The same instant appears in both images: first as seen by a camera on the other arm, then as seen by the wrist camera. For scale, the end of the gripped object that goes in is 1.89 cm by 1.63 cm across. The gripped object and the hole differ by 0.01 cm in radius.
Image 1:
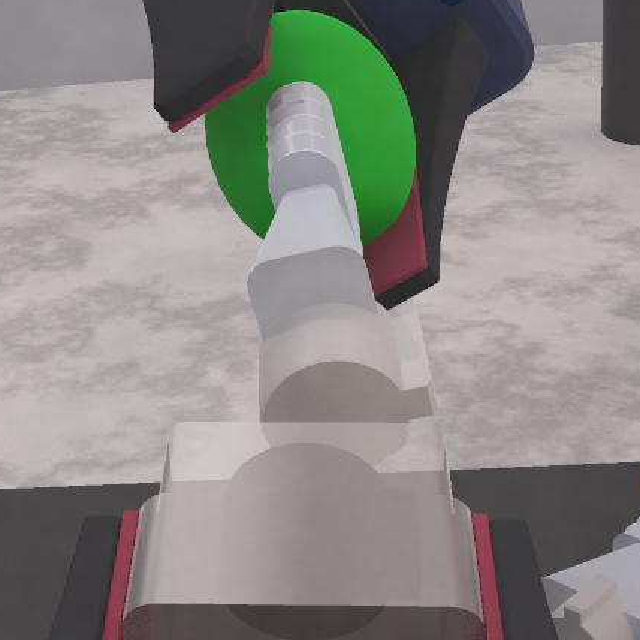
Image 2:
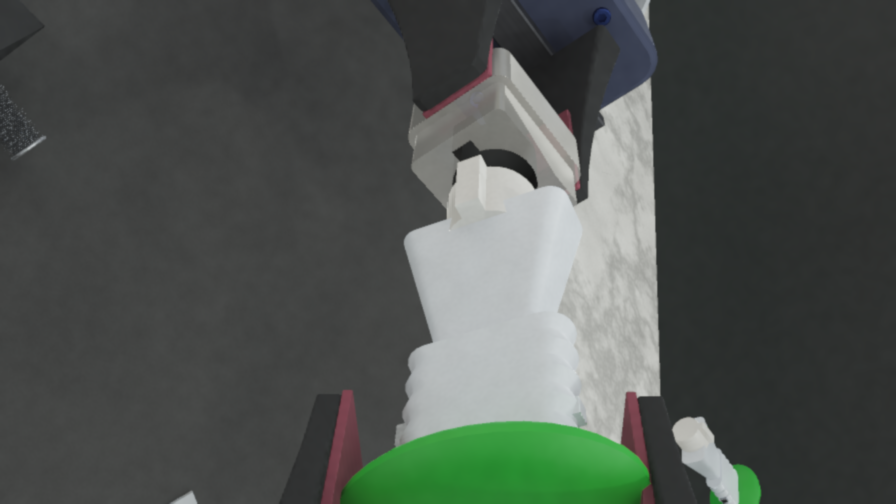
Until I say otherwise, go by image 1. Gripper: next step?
Swing the gripped object's back end 3° right and 2° towards the camera, pivoting on its leading end. Roll it 13° counterclockwise, as seen from its back end. Shift the gripped object 2.9 mm left and 1.7 mm away from the camera. Then slide it straight in.
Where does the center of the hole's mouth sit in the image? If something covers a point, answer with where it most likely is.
(306, 504)
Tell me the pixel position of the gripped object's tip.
(335, 419)
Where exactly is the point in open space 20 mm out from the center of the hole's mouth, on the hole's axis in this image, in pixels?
(308, 377)
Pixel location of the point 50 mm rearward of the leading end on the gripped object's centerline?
(315, 191)
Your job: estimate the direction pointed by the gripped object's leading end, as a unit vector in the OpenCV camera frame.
[0.02, 0.52, -0.85]
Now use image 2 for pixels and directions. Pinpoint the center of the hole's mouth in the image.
(494, 186)
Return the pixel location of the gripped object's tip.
(492, 202)
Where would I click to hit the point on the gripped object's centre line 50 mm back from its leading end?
(489, 417)
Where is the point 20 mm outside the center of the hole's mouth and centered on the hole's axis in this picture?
(494, 246)
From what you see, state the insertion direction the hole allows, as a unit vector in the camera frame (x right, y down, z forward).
[0.04, -0.58, 0.81]
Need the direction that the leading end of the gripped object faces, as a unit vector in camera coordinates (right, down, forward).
[0.04, -0.63, 0.78]
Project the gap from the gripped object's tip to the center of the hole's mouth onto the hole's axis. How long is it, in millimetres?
10.9 mm
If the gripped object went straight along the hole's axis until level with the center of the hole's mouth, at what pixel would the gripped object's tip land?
(493, 171)
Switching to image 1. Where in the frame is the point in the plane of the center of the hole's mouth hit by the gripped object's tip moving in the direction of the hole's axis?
(336, 492)
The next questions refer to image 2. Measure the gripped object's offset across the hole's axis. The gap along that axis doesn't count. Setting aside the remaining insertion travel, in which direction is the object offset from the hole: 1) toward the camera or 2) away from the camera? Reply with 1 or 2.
1
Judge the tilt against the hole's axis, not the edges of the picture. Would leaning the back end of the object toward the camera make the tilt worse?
No
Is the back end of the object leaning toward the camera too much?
No
